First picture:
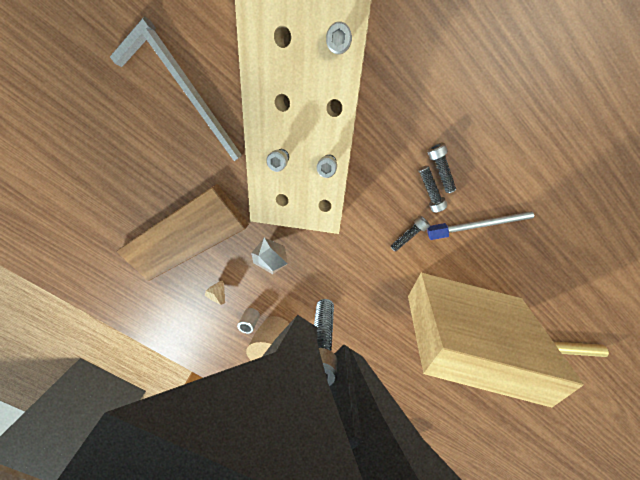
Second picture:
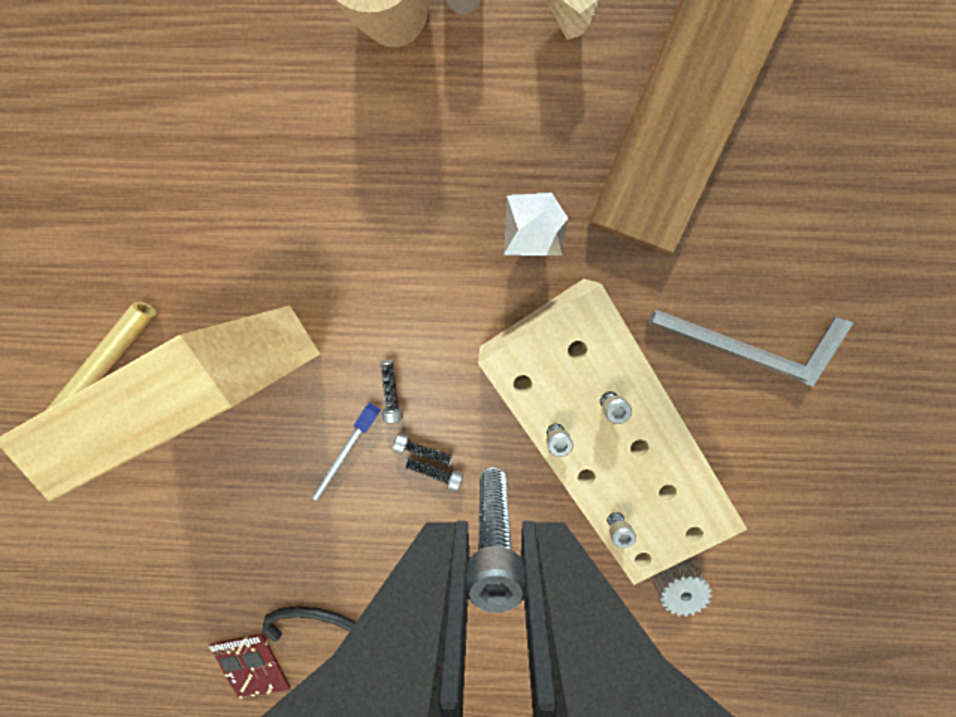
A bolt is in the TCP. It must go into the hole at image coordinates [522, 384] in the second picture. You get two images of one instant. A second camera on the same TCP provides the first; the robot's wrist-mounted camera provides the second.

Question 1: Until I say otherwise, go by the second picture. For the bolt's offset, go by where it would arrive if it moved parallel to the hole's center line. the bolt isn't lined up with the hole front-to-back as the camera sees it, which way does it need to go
back, away from the camera
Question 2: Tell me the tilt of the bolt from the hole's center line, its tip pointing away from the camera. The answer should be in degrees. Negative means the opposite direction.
-7
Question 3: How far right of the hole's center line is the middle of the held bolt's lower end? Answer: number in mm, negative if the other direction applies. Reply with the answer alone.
-11.4
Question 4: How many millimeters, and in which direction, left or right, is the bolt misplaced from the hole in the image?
11.4 mm, left
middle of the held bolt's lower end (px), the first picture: [325, 305]
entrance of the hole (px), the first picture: [324, 205]
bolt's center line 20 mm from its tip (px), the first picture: [320, 352]
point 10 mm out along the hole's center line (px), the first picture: [322, 213]
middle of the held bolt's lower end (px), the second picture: [493, 478]
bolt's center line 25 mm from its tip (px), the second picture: [495, 581]
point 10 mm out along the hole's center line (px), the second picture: [525, 393]
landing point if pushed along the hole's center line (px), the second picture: [492, 382]
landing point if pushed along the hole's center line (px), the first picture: [340, 219]
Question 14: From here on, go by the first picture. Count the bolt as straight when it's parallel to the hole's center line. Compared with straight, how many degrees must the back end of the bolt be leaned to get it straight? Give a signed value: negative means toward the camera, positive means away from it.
+6°
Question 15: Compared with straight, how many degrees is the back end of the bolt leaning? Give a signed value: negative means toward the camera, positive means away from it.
-6°
